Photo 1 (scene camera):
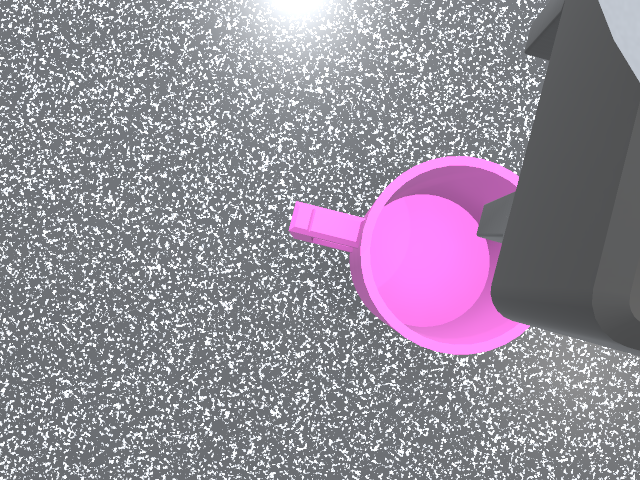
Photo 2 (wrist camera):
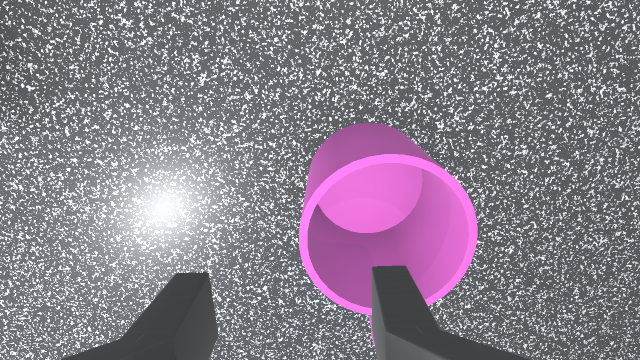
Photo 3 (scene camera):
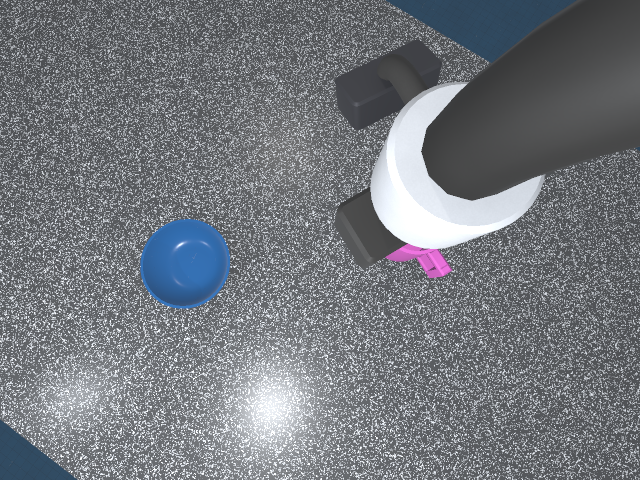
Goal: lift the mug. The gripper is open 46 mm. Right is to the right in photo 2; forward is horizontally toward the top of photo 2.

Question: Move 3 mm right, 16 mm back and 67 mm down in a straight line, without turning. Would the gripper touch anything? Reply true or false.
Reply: false
